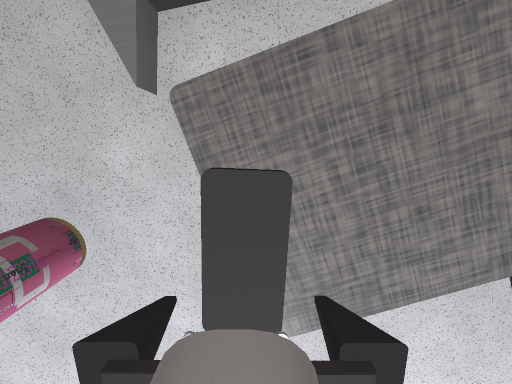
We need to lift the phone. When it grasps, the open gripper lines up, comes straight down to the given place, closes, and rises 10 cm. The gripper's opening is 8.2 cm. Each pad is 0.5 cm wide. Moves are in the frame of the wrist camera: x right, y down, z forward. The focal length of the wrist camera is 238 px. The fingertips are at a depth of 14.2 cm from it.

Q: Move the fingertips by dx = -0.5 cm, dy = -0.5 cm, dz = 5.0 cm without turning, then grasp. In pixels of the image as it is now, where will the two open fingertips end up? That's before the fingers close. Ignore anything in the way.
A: (191, 264) and (293, 264)

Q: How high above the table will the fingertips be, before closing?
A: 1.7 cm

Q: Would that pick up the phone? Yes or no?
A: No

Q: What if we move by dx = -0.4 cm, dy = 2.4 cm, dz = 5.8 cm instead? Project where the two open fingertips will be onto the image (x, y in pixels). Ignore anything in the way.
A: (194, 296) and (292, 296)

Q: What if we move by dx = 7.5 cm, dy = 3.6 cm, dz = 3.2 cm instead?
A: (293, 328) and (406, 328)
